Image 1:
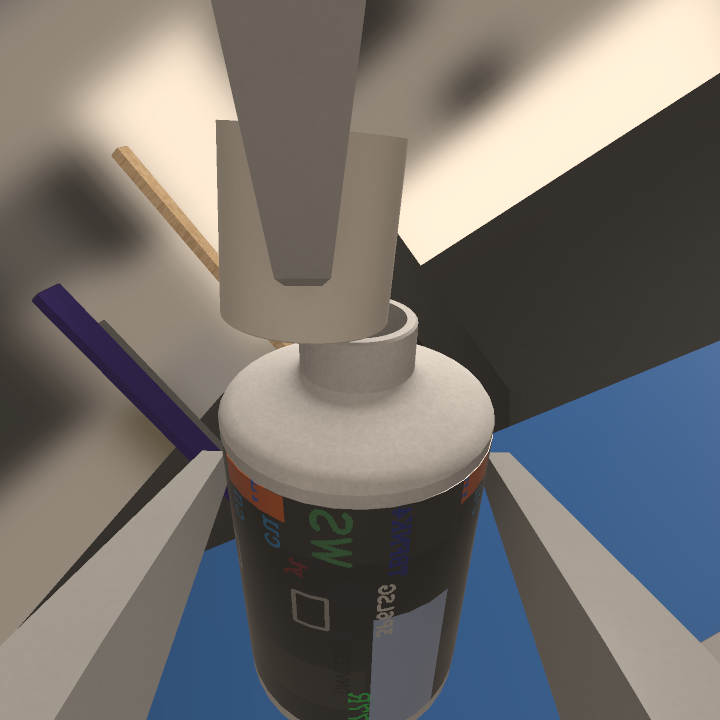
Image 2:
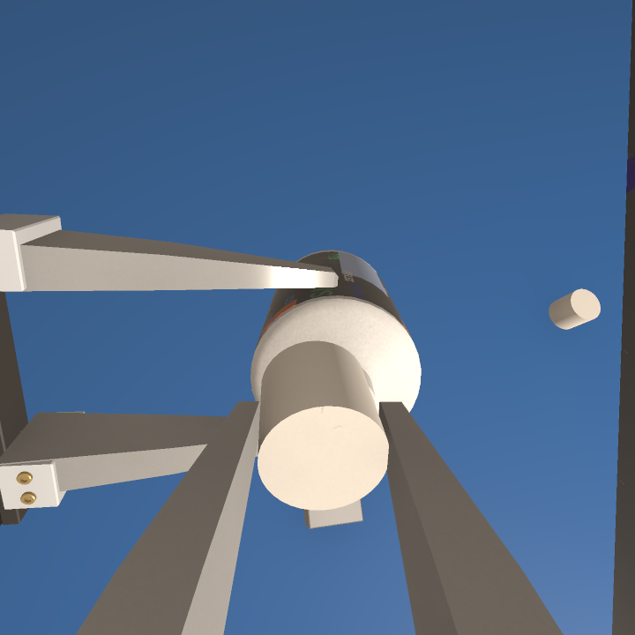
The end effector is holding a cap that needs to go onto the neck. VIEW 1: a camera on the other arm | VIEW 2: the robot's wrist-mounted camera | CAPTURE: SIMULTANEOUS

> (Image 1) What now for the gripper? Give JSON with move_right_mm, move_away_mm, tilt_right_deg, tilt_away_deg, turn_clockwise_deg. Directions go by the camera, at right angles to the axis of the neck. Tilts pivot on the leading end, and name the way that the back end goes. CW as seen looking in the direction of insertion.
{"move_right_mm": 9.7, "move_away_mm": 7.2, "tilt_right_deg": -4, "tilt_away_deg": -6, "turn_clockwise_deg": 0}
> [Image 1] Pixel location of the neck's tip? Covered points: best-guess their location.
[358, 316]
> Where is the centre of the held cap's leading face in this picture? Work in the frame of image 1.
[305, 314]
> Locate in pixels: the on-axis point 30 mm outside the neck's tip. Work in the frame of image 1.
[360, 148]
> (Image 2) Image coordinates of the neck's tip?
[337, 410]
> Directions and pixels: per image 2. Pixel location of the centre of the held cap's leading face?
[313, 386]
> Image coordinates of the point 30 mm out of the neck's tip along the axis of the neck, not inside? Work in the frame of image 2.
[342, 479]
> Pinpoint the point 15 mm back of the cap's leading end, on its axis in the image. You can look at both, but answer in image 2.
[318, 419]
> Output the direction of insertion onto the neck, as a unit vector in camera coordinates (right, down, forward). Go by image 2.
[0.01, -0.34, 0.94]
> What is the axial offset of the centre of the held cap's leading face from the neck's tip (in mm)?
3.7
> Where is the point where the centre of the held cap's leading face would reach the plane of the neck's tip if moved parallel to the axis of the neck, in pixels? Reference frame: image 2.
[313, 380]
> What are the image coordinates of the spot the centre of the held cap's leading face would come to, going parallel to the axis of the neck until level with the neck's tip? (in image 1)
[306, 333]
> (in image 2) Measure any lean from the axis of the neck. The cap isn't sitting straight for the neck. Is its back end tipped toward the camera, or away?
Away
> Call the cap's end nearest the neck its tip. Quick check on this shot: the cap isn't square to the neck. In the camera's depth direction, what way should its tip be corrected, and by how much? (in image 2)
Away from the camera, 4.7°
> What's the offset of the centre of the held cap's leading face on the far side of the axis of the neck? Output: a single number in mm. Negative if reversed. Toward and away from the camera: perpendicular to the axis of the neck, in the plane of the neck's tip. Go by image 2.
-10.0
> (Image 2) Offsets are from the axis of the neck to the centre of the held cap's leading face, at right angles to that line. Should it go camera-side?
No.
